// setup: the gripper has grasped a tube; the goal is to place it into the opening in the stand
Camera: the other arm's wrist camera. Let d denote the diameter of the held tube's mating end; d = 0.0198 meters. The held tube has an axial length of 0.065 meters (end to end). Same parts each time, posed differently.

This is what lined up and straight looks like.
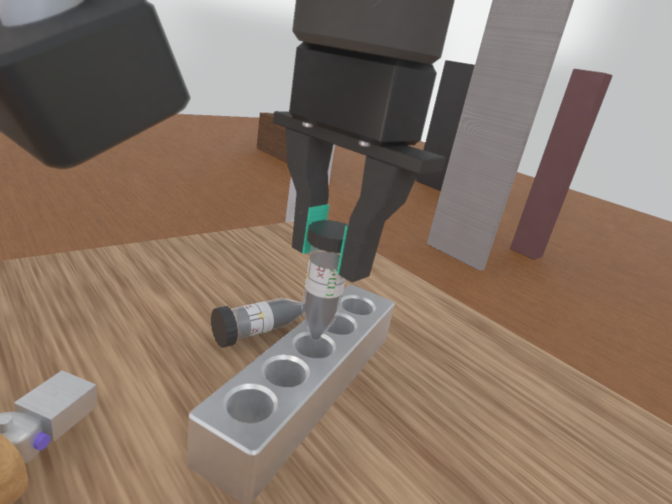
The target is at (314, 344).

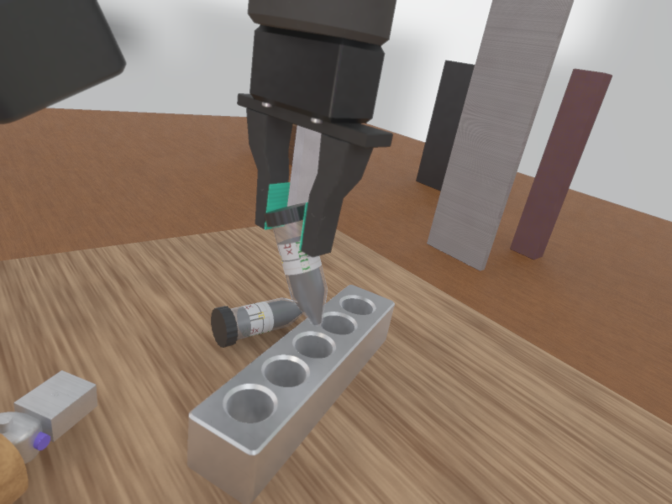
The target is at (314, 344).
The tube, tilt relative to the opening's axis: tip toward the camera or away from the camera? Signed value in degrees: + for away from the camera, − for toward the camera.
-13
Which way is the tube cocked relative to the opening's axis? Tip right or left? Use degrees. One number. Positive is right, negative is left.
23

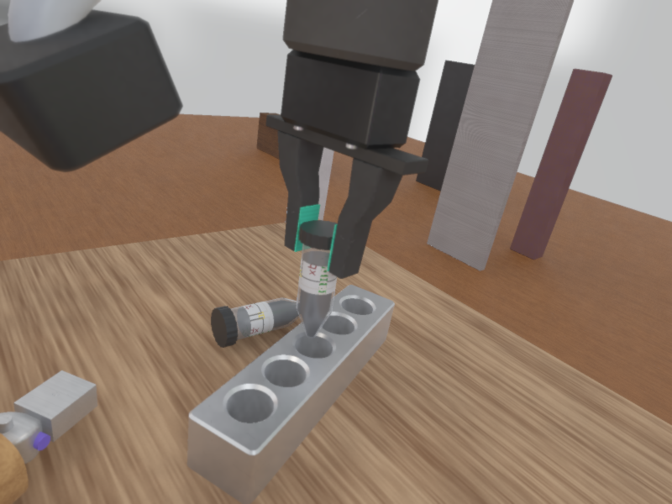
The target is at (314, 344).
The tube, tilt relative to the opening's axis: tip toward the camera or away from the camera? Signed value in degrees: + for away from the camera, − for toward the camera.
-2
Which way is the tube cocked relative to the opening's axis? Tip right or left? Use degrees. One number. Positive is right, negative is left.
2
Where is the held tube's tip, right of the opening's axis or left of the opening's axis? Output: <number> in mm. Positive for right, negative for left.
-2.7

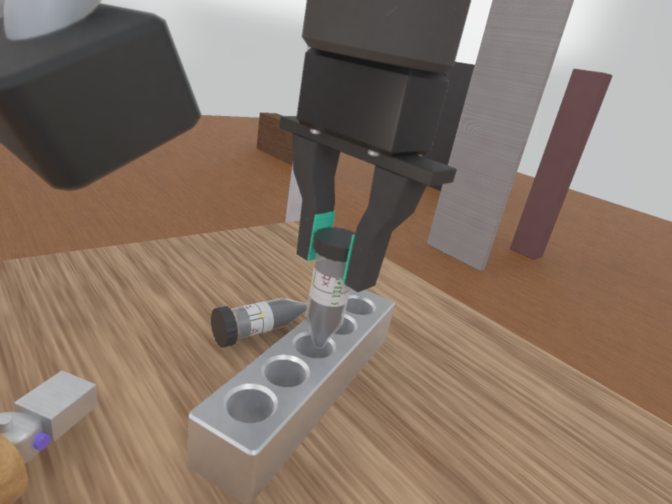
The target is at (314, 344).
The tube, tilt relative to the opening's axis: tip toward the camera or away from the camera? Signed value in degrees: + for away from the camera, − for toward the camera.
1
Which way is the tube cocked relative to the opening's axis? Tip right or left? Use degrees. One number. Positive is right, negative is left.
-1
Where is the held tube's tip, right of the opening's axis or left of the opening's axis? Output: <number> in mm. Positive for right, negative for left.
2.5

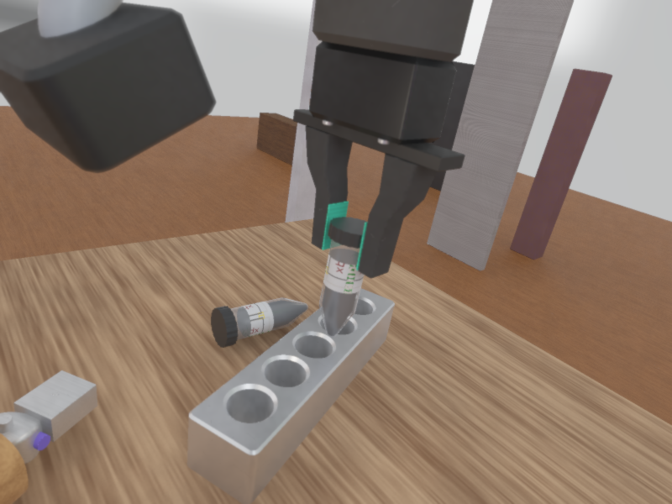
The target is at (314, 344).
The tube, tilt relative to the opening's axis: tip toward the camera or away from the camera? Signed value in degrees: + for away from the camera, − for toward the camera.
-2
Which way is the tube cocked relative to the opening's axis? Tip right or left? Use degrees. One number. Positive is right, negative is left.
-1
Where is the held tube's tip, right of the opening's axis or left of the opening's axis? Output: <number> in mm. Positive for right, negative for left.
8.2

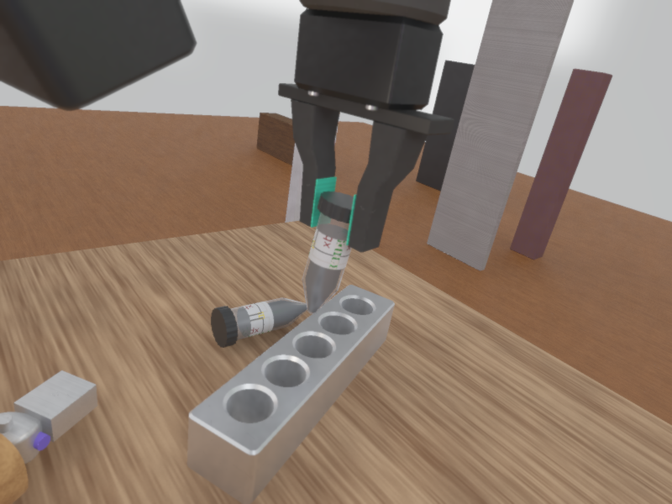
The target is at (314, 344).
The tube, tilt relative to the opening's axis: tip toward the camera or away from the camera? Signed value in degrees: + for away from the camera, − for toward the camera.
-1
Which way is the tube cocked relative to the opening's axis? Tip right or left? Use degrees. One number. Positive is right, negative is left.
-6
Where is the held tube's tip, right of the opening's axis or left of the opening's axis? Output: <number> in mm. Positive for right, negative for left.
-4.3

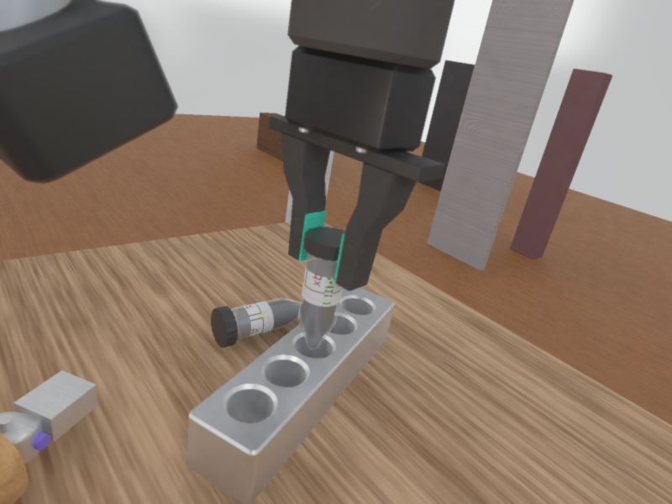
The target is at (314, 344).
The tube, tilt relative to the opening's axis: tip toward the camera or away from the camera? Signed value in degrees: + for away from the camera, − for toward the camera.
0
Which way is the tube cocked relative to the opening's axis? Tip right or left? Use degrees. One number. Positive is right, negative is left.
0
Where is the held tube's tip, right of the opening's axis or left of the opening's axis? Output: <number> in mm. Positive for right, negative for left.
-0.8

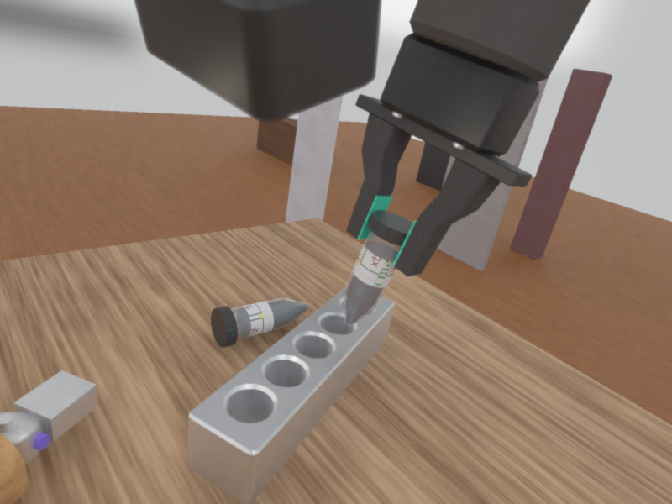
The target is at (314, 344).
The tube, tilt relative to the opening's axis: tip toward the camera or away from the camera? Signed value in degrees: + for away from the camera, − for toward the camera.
1
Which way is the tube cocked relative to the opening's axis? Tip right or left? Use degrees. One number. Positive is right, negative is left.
-11
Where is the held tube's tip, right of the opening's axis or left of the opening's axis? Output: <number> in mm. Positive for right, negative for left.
16.3
